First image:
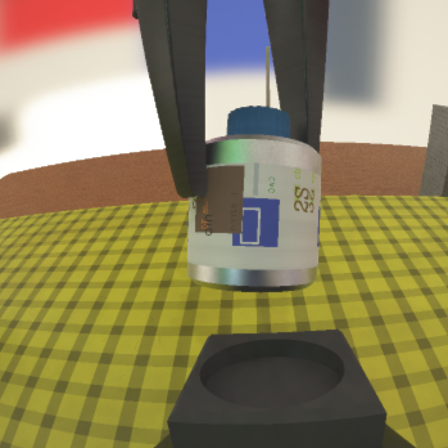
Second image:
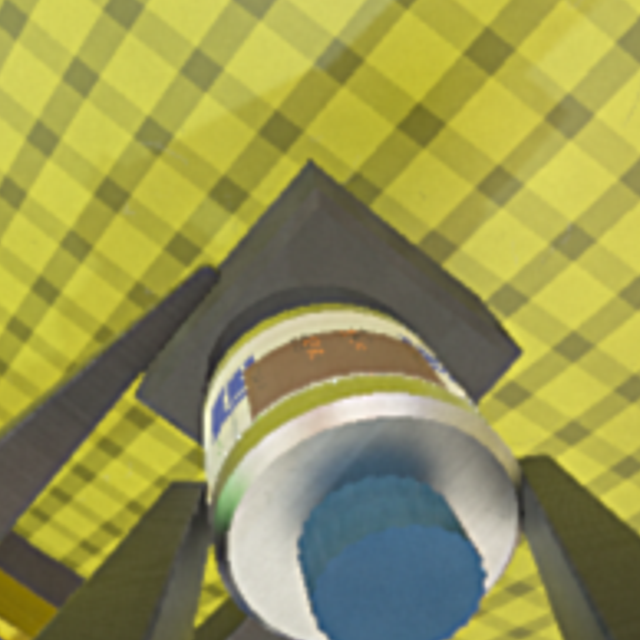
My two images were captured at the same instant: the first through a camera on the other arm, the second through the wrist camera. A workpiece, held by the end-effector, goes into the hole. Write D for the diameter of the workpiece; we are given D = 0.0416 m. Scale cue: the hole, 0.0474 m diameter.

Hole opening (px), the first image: (271, 366)
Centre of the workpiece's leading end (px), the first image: (251, 281)
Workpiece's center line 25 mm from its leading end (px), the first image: (254, 203)
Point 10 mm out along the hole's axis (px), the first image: (270, 339)
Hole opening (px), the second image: (318, 391)
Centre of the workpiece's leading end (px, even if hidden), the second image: (325, 412)
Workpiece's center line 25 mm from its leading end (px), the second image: (352, 480)
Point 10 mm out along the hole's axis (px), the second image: (320, 411)
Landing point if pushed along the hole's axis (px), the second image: (318, 355)
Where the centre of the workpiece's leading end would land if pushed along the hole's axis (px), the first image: (256, 358)
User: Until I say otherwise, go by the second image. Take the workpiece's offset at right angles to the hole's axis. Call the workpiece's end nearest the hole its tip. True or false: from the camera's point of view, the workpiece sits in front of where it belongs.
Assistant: True
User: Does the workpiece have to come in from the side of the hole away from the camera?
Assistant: No
